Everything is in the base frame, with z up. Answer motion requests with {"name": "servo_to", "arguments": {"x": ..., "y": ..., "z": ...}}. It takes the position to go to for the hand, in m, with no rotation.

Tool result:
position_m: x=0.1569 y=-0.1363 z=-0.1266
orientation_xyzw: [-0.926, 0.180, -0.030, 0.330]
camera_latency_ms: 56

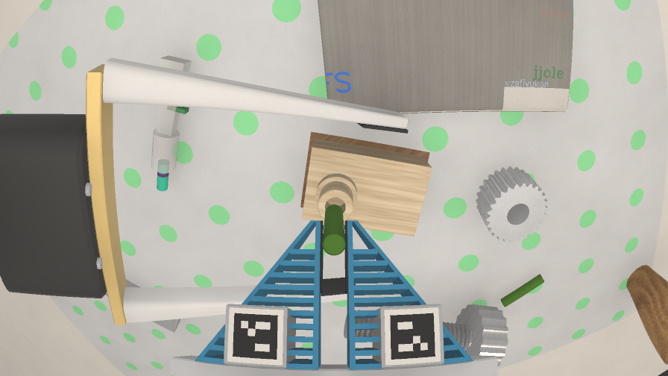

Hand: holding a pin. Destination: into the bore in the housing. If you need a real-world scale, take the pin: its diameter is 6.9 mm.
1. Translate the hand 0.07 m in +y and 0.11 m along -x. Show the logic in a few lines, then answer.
Now at x=0.1569 y=-0.1363 z=-0.1266
Move by x=-0.1100 y=0.0700 z=0.0000
x: 0.1569 - 0.1100 = 0.0469
y: -0.1363 + 0.0700 = -0.0663
z: -0.1266 + 0.0000 = -0.1266
So: {"name": "servo_to", "arguments": {"x": 0.0469, "y": -0.0663, "z": -0.1266}}
